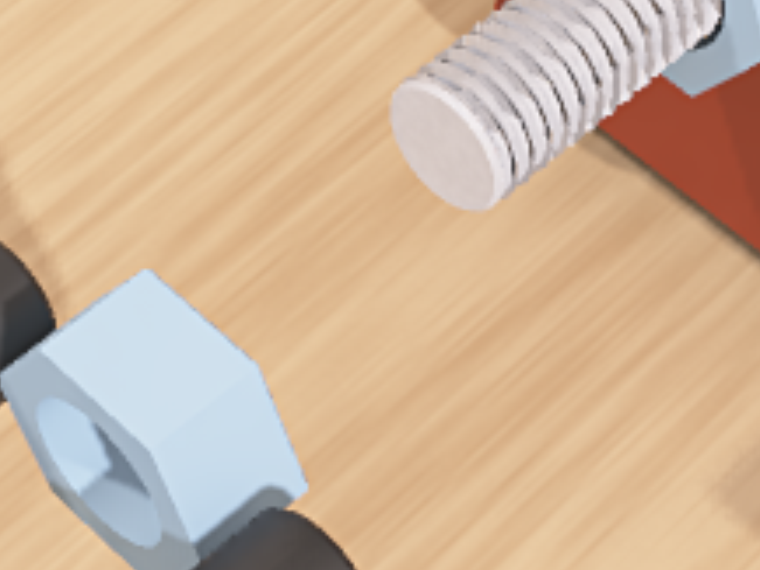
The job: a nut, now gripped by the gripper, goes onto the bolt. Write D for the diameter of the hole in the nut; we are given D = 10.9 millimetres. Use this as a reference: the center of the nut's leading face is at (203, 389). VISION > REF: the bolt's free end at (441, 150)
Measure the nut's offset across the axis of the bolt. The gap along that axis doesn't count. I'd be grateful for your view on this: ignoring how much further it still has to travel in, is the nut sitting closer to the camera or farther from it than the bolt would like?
closer

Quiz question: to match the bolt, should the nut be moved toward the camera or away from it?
Away from it

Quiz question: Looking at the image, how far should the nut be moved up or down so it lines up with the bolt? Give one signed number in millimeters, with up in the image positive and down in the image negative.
+2 mm

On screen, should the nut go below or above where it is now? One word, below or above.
above

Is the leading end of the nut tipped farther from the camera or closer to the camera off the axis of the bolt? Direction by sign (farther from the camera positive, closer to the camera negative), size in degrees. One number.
0

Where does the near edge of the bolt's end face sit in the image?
(471, 125)

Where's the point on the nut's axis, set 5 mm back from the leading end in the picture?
(142, 438)

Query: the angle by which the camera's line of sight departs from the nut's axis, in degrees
68

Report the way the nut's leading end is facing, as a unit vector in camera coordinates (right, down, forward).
[0.73, -0.60, 0.32]

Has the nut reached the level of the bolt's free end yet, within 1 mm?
no

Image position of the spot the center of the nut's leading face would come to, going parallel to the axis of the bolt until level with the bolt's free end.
(472, 176)

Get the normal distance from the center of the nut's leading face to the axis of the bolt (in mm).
3
